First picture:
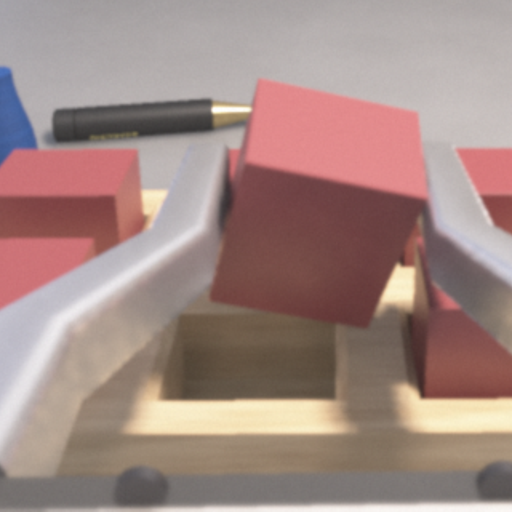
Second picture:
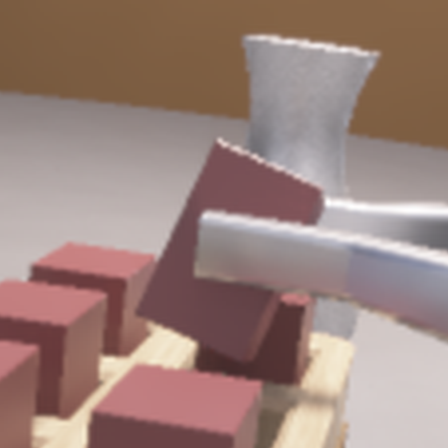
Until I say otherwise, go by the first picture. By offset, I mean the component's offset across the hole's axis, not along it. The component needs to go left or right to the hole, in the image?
Left

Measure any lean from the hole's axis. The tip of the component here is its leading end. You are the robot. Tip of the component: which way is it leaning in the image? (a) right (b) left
b

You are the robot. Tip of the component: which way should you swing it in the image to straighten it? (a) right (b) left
a

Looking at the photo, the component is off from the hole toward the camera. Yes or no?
No

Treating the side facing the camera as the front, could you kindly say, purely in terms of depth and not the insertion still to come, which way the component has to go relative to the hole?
Toward the front

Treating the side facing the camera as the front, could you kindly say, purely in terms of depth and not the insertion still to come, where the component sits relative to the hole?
Behind it

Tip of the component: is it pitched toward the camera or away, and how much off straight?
Away, 17°

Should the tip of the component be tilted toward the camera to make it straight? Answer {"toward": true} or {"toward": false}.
{"toward": true}

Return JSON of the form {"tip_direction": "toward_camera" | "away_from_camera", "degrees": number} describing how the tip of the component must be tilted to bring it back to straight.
{"tip_direction": "toward_camera", "degrees": 17}
